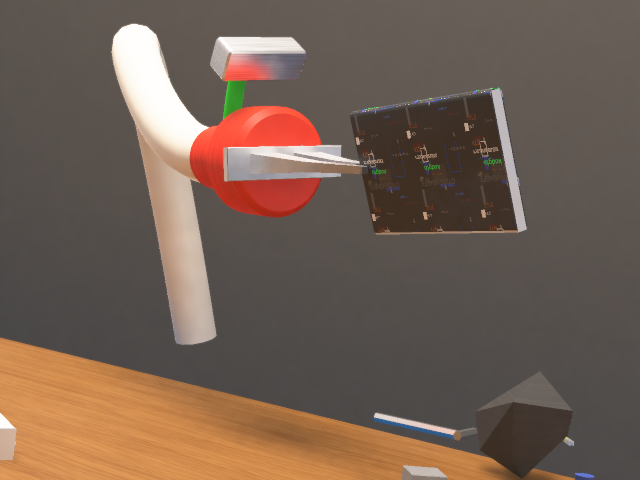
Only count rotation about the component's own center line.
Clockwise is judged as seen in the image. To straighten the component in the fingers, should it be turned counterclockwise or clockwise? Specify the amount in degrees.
Clockwise, 11°
